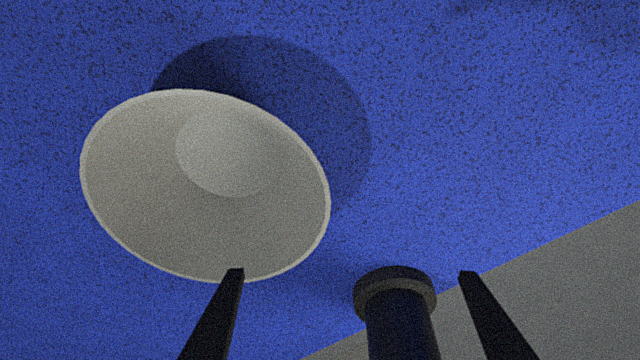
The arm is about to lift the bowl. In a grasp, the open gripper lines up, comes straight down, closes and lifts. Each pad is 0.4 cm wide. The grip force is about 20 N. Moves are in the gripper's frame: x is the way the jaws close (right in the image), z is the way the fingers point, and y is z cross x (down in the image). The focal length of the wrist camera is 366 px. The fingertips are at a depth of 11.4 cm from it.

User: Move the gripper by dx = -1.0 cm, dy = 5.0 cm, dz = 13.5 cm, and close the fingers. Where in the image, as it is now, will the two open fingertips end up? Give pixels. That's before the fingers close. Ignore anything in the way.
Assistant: (272, 165) and (369, 166)

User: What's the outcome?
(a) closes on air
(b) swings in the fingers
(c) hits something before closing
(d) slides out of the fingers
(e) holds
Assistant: b

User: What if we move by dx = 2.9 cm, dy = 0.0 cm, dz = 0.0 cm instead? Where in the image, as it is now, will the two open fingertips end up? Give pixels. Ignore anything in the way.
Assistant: (338, 272) and (552, 275)

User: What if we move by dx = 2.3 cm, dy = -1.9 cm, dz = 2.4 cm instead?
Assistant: (318, 178) and (518, 180)

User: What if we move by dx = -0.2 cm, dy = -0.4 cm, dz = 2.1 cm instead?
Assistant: (247, 217) and (436, 219)

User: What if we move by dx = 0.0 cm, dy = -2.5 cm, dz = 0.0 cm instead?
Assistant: (233, 209) and (480, 212)

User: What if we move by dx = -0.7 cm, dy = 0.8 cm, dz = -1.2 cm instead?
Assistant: (216, 321) and (440, 323)

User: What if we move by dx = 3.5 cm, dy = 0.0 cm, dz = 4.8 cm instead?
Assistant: (348, 182) and (507, 183)
